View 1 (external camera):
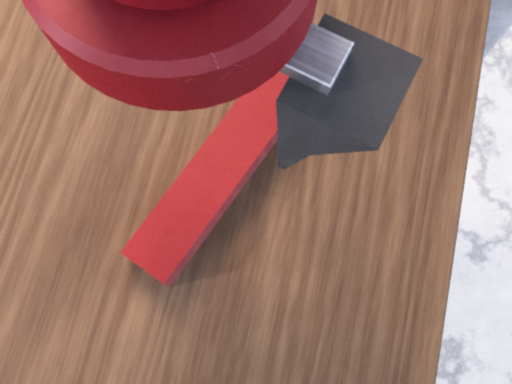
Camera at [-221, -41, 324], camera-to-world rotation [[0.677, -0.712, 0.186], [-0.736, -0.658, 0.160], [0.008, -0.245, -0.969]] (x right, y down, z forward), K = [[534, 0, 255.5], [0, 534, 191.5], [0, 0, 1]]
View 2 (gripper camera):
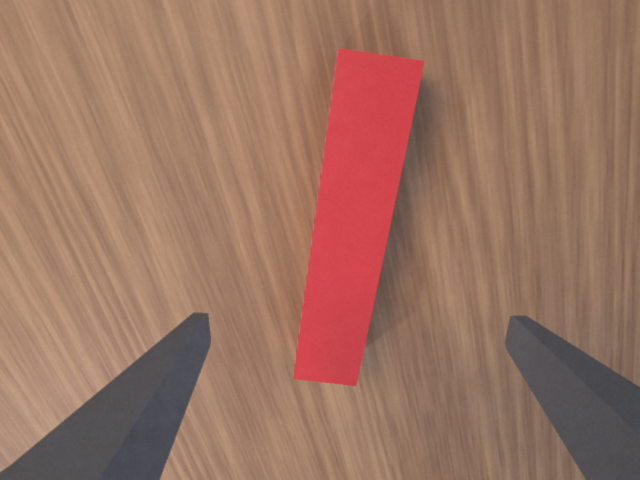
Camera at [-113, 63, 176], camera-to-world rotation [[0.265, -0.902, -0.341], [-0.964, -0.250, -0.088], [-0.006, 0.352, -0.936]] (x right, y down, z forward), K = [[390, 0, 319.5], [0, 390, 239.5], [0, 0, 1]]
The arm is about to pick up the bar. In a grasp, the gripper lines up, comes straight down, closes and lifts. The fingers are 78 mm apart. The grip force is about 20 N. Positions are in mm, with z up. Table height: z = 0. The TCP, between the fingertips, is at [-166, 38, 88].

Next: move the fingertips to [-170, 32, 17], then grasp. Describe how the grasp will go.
It's held firmly, and lifts cleanly.

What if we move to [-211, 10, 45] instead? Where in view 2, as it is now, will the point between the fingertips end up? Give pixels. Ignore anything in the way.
[382, 374]

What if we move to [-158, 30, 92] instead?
[398, 317]
